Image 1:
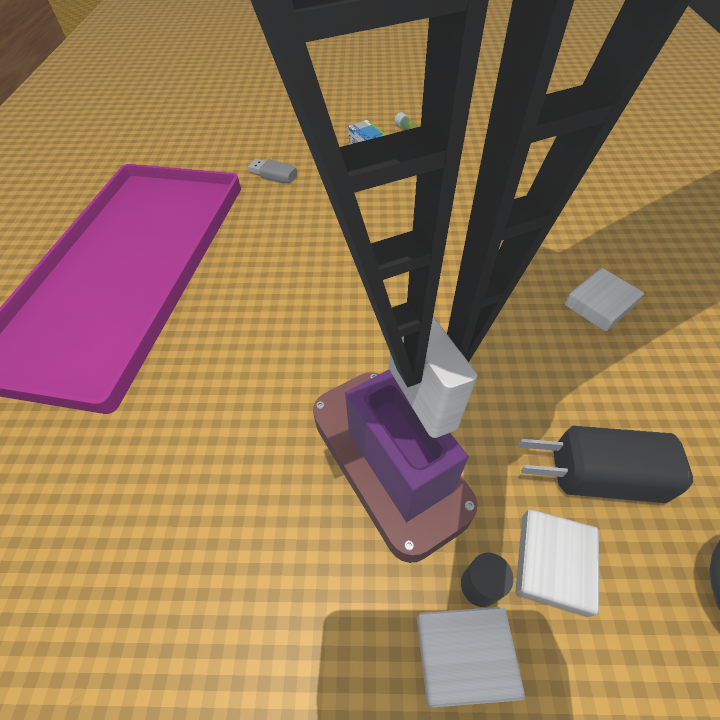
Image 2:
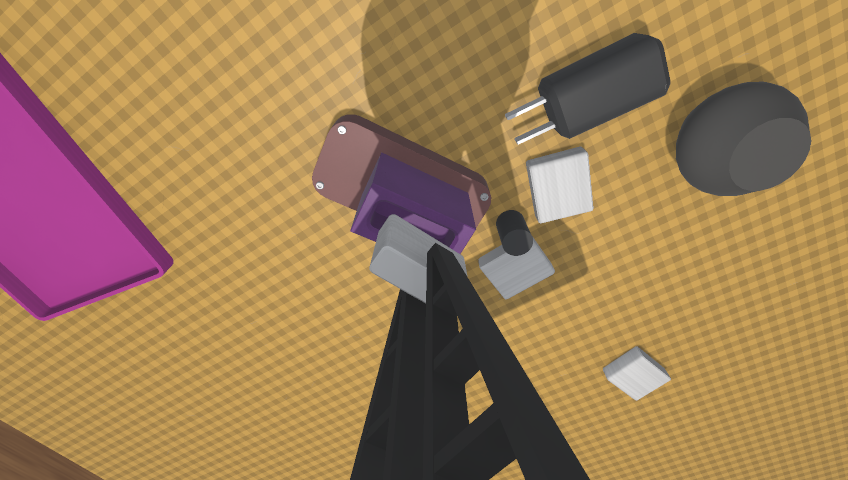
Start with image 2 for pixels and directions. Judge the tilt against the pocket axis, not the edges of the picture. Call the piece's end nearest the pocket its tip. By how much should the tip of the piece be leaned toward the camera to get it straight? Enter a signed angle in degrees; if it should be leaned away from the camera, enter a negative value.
6°

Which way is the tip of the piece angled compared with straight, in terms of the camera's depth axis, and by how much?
Away from the camera, 6°

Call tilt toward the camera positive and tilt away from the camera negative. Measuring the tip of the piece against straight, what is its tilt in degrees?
-6°

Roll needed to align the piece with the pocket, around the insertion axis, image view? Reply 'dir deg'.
ccw 8

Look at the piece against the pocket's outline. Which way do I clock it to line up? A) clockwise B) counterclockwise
B

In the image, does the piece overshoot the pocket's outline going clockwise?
Yes.

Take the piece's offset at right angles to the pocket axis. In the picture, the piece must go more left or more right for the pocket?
More left

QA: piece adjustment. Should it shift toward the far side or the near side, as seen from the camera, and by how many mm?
Far side, 4 mm
